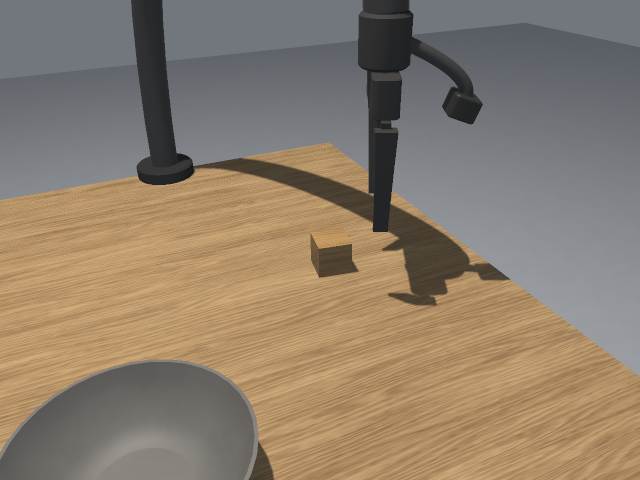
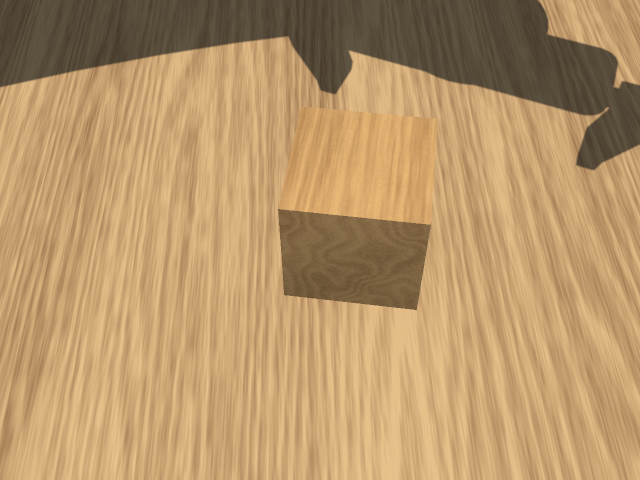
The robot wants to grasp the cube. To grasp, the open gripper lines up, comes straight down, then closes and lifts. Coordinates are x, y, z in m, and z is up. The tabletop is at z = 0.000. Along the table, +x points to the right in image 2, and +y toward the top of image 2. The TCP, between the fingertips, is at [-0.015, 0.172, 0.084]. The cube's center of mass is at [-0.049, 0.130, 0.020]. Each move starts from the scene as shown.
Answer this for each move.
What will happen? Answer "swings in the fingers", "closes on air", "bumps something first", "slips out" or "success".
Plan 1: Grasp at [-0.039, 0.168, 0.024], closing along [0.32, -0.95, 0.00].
bumps something first
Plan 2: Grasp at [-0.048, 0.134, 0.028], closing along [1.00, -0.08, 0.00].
success
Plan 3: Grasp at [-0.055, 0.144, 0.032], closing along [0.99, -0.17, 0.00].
success
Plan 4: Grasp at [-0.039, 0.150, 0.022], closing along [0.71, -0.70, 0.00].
slips out
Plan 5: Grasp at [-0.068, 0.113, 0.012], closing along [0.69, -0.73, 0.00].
slips out
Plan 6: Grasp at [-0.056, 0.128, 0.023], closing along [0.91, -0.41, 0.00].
success
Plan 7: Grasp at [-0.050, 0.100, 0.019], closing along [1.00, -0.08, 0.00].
closes on air
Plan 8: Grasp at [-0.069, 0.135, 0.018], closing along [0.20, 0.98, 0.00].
success
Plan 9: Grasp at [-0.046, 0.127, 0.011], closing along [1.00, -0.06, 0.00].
success
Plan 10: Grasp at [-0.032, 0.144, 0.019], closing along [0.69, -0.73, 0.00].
slips out
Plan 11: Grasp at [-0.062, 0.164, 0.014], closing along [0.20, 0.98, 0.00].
bumps something first
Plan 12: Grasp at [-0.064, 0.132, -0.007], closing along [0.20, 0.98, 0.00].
bumps something first
